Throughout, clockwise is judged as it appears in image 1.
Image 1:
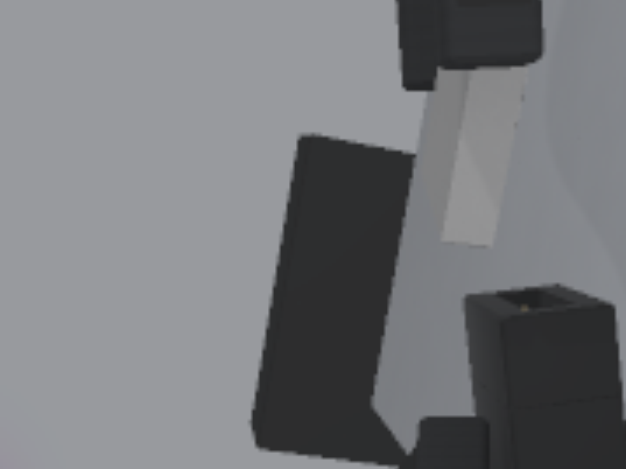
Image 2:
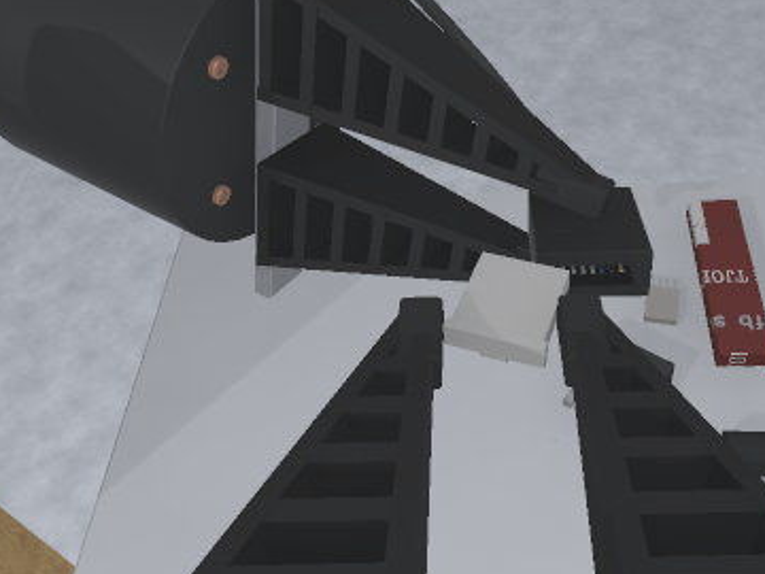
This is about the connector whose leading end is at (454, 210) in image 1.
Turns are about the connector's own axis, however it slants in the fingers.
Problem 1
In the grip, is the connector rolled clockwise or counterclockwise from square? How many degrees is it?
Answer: counterclockwise, 2°

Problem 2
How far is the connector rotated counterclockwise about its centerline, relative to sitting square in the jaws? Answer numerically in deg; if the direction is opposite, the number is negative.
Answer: +2
